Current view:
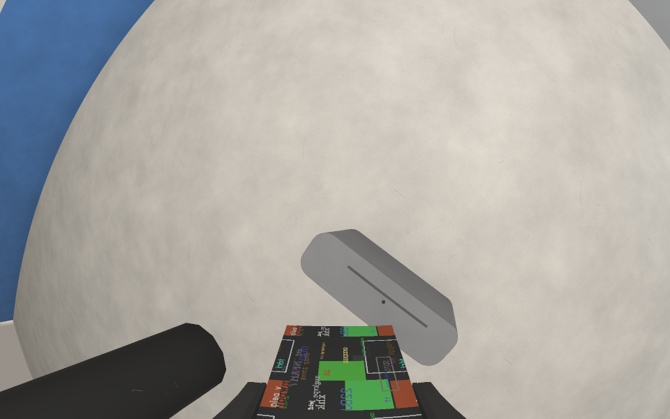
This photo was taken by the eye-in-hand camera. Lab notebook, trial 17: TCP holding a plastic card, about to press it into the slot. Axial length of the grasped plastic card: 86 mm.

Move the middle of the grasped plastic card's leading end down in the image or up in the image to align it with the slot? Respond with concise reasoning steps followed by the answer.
Leading end at [339, 326], slot at [387, 297]
Gap along the axis ≈ 16.3 mm
Pushed straight in, it lands at [348, 317]
Its miss has a component of 22.8 px down in the image
Scale that way ≈ 1.72 px/mm
Offset = 22.8 / 1.72 = 13.3 mm
Final answer: Up
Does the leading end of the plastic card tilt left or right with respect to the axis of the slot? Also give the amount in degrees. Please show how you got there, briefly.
Leading end at [339, 326]
50 mm back along its center line: [339, 390]
If it were straight, that would be at [297, 370]
The difference has a component of 39.1 px right
At about 2.6 px/mm, that's 39.1 / 2.6 = 15.0 mm
Its tail end leans asin(15.0 / 50) = 17° that way, so its leading end points left
Final answer: 17 degrees left
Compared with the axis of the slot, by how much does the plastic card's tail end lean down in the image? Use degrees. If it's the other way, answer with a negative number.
8
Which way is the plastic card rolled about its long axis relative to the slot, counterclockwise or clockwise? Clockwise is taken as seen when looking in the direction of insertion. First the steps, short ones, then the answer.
Across its leading end, its midline runs from [289, 325] to [389, 325]
Matched to the slot, that would run from [296, 300] to [379, 349]
So it's rolled about 35° counterclockwise
Final answer: Counterclockwise
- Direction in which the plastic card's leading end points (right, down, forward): [0.00, -0.13, 0.99]
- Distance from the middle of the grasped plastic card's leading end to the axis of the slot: 25.5 mm
